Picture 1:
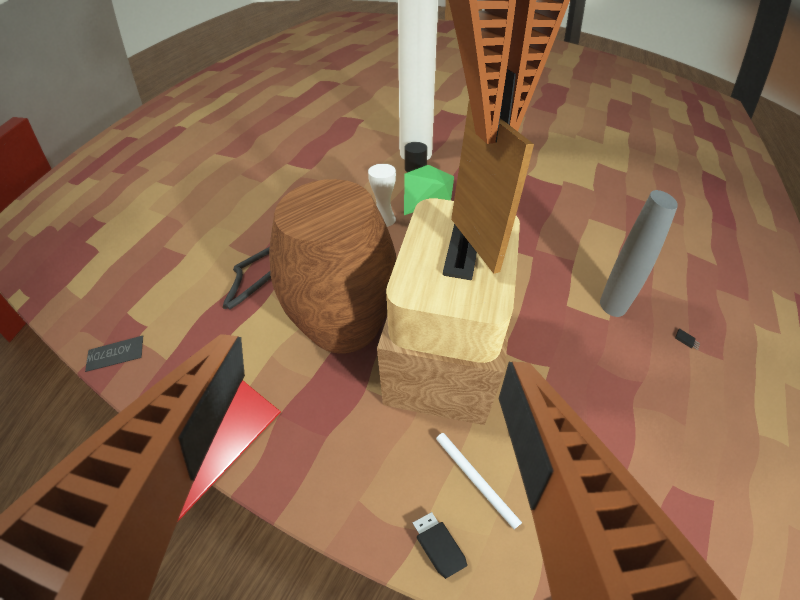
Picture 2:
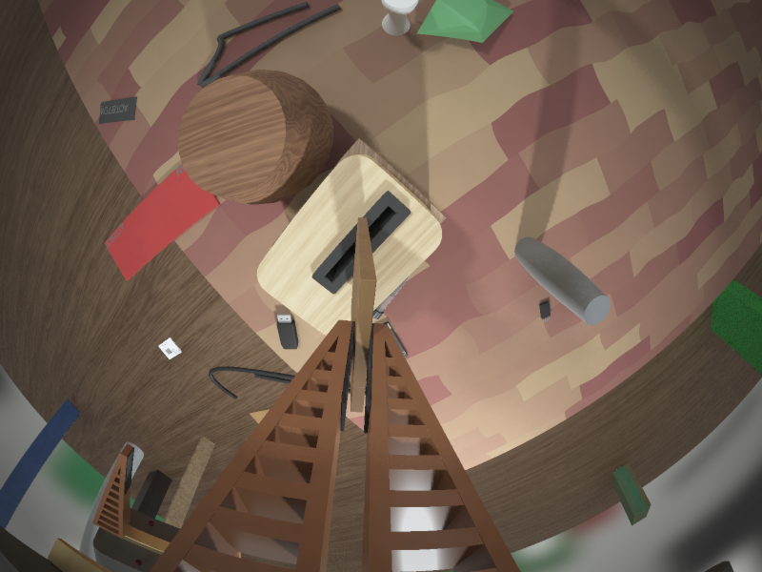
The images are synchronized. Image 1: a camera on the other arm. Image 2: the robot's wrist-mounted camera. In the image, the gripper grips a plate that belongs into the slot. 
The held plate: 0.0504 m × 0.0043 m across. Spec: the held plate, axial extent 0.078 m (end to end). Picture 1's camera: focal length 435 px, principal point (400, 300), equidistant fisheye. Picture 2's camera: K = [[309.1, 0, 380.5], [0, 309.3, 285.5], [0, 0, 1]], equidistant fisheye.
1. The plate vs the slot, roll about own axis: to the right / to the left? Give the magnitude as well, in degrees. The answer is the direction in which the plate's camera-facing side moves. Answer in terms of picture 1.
Right, 36.0°
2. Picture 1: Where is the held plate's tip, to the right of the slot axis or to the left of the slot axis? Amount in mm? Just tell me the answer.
Right, 6 mm
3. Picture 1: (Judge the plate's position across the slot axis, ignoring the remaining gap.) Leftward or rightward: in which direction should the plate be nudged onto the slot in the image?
Leftward
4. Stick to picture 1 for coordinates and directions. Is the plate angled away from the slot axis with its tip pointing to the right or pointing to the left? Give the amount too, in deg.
Left, 3.1°
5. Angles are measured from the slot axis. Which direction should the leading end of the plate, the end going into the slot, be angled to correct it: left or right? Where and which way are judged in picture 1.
right
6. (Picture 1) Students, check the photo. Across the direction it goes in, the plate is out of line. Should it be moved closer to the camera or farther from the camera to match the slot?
Farther
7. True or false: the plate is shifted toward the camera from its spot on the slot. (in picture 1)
True
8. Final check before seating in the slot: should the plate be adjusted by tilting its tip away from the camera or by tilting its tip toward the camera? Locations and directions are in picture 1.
It should be adjusted by tilting its tip 3.1° away from the camera.
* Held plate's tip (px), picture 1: (474, 244)
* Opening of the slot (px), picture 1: (465, 237)
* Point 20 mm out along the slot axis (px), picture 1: (468, 210)
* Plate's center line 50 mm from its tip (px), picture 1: (489, 169)
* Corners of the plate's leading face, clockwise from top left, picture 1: (451, 219), (457, 218), (500, 272), (493, 274)
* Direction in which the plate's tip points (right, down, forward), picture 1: [-0.05, 0.67, 0.74]
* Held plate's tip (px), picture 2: (358, 264)
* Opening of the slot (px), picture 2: (358, 245)
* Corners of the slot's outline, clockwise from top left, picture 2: (388, 206), (396, 213), (332, 282), (324, 276)
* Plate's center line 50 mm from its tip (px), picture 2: (359, 311)
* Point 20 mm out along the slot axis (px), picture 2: (356, 258)
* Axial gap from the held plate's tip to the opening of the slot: 2 mm
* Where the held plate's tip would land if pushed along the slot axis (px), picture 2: (358, 262)
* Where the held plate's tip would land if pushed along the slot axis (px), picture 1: (473, 247)
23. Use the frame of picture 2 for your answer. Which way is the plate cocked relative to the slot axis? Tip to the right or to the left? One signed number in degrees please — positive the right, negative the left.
-4.1
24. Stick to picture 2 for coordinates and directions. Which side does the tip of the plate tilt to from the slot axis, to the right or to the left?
Left
